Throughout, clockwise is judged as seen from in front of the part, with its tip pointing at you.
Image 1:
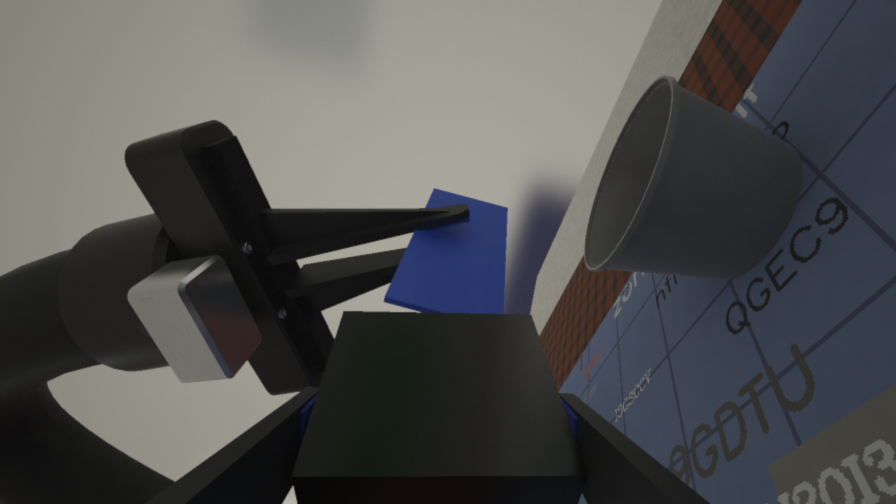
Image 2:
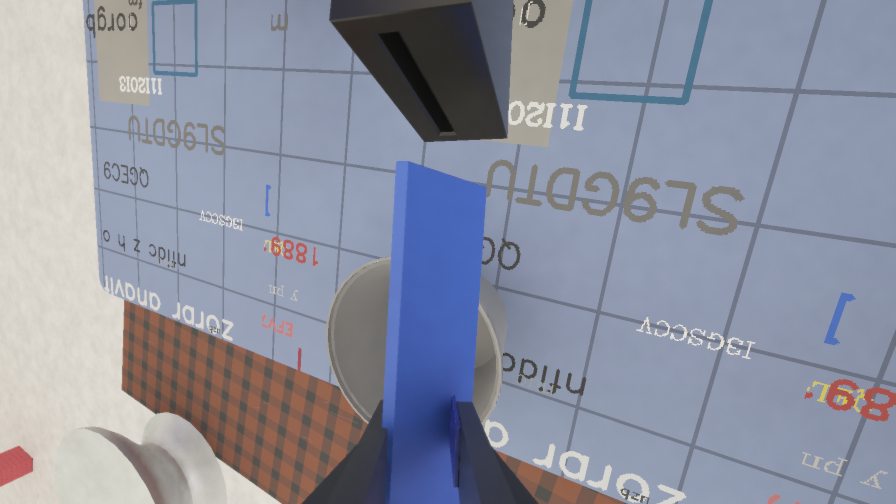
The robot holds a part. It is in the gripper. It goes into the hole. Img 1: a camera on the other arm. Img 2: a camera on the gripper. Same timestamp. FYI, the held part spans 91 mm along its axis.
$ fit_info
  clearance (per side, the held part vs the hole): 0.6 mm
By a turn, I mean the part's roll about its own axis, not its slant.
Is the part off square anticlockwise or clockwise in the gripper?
Clockwise
